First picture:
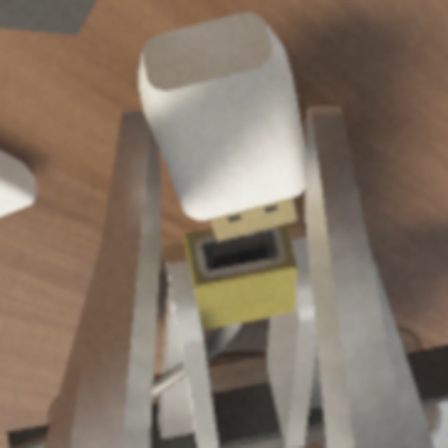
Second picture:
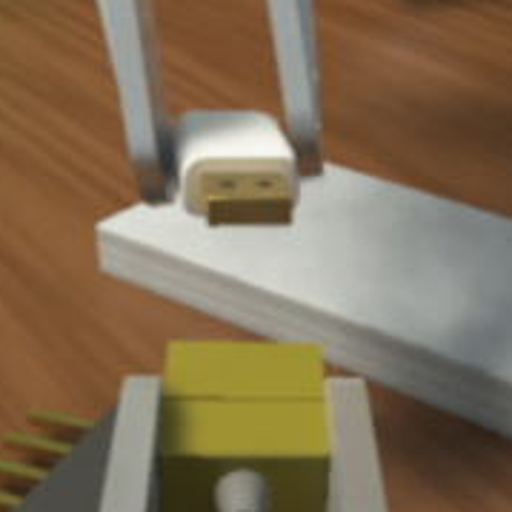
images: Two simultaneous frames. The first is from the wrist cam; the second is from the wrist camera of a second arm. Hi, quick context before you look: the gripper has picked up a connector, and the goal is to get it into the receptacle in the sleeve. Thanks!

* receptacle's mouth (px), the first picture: [240, 250]
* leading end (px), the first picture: [254, 218]
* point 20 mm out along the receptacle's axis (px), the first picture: [239, 203]
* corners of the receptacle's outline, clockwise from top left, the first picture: [201, 243], [273, 229], [279, 257], [206, 271]
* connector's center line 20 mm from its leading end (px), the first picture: [234, 148]
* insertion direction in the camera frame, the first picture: [-0.01, 0.42, 0.91]
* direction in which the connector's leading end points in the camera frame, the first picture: [0.13, 0.47, 0.87]
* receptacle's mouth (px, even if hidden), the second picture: [244, 378]
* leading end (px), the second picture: [250, 211]
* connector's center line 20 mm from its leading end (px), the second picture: [235, 170]
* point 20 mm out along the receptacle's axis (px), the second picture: [244, 302]
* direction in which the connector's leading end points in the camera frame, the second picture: [0.12, 0.47, -0.87]
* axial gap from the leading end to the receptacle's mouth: 32.1 mm
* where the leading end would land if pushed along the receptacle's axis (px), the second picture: [250, 320]
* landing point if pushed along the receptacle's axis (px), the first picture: [254, 292]

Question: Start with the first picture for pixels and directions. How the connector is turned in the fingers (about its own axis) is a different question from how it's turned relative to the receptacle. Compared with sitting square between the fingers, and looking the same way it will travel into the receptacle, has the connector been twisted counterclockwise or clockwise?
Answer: counterclockwise

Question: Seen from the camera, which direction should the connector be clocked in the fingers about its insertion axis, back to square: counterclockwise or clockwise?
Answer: clockwise

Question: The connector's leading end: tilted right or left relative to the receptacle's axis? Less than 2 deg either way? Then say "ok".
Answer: right

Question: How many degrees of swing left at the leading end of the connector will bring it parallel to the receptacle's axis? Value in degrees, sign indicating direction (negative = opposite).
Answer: 8

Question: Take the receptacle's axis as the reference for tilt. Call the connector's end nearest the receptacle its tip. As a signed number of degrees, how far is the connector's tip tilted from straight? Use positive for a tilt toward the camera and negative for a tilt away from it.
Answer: +4°

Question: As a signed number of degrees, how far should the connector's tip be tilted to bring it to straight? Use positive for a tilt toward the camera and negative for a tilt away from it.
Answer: -4°

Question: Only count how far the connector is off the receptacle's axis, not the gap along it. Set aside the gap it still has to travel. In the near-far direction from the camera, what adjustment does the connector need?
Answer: Move it farther from the camera.

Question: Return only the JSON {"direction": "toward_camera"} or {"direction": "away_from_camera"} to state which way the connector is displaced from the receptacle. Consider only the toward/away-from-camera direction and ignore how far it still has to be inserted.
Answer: {"direction": "toward_camera"}

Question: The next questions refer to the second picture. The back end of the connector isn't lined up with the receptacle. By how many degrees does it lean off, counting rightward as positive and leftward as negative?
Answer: -7°

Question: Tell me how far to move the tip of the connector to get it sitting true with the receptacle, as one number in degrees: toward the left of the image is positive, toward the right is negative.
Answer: 7°
